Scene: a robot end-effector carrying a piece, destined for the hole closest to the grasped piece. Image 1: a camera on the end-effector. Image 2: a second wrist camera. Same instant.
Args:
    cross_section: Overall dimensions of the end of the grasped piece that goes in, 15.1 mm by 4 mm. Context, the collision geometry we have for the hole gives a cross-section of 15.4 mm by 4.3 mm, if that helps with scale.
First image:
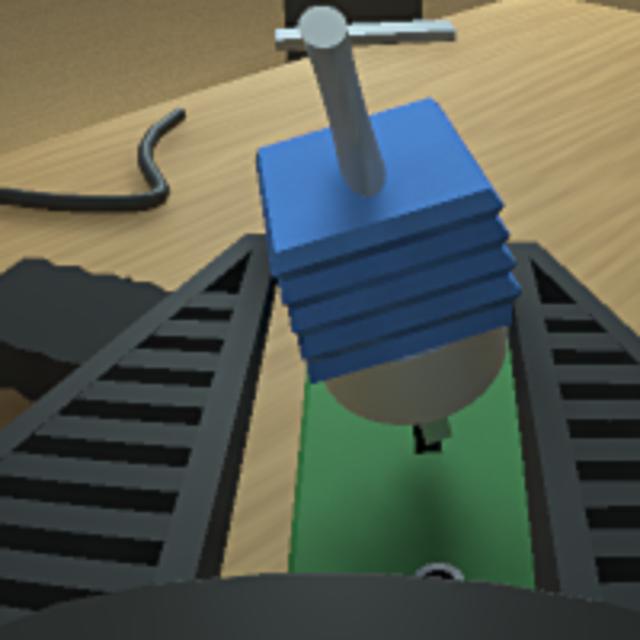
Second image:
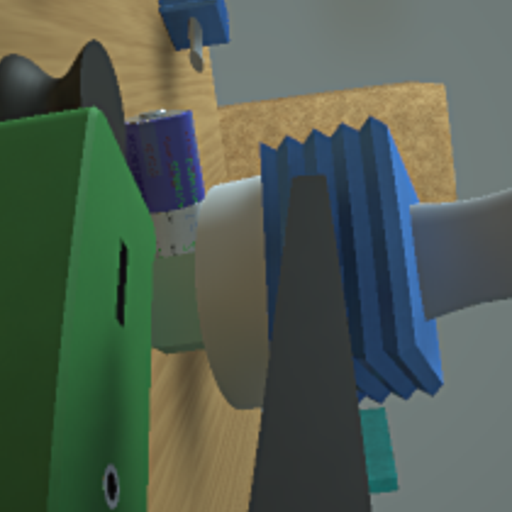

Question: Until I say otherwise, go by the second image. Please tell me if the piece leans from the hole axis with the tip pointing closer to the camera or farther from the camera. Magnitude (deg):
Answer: Farther, 12°
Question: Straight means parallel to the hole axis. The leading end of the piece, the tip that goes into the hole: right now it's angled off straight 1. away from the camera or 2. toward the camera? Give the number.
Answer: 1
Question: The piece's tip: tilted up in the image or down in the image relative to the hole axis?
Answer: Down
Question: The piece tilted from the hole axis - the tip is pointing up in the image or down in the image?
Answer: Down
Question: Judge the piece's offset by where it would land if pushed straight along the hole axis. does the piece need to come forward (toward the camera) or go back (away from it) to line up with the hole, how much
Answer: back, 2.5 mm
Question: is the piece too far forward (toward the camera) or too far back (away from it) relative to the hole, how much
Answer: too far forward, 2.5 mm
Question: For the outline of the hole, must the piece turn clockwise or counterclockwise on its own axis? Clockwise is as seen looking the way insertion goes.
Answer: Clockwise
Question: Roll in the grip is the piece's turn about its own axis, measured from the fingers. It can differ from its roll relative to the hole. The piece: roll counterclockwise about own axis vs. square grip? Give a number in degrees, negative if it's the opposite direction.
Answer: 12
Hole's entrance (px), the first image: (426, 423)
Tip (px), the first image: (429, 411)
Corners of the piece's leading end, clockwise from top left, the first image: (408, 387), (431, 380), (452, 436), (427, 444)
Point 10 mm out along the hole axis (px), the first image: (426, 371)
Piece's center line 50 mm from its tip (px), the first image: (346, 112)
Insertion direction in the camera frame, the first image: [0.05, 0.91, 0.41]
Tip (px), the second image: (157, 306)
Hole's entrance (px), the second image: (122, 282)
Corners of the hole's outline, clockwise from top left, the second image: (121, 237), (128, 250), (123, 329), (115, 317)
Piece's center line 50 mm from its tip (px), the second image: (470, 251)
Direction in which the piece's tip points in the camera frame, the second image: [-0.92, 0.20, 0.33]
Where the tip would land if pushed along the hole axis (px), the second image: (120, 310)
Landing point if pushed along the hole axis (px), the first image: (428, 443)
